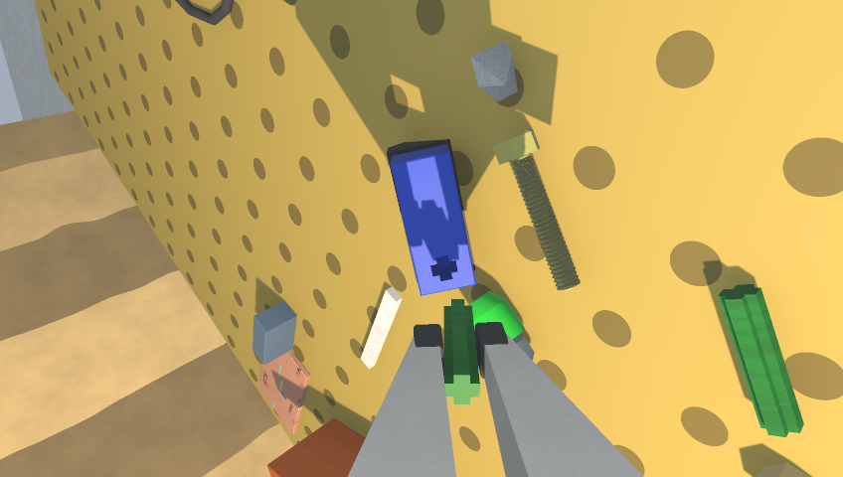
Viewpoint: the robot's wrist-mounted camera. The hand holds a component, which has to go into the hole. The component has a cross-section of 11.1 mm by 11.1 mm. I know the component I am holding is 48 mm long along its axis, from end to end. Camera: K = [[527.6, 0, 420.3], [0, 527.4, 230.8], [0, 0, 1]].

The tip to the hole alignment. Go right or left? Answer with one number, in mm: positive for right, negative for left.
-2.2
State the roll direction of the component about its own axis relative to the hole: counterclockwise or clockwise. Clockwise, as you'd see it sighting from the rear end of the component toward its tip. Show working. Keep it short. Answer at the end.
Across its tip, its midline runs from (443, 311) to (471, 311)
Matched to the hole, that would run from (444, 313) to (471, 309)
So it's rolled about 10° clockwise
Final answer: Clockwise
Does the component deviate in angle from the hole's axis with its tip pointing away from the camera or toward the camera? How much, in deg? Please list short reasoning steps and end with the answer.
Tip at (457, 311)
30 mm back along its center line: (460, 355)
If it were straight, that would be at (465, 350)
The difference has a component of 4.8 px away from the camera
At about 2.58 px/mm, that's 4.8 / 2.58 = 1.9 mm
Its rear end leans asin(1.9 / 30) = 4° that way, so its tip points toward the camera
Final answer: Toward, 4°
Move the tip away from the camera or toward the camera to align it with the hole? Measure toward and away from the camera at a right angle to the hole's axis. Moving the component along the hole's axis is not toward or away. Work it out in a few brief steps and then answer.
Tip at (457, 311), hole at (444, 268)
Gap along the axis ≈ 30.2 mm
Pushed straight in, it lands at (451, 281)
Its miss has a component of 14.4 px away from the camera
Scale that way ≈ 2.07 px/mm
Offset = 14.4 / 2.07 = 7.0 mm
Final answer: Toward
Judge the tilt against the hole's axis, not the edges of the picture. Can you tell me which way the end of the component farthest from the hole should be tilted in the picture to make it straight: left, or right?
Right
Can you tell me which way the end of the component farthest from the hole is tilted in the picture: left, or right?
Left
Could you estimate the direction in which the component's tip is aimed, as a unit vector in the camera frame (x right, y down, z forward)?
[0.04, -0.37, 0.93]
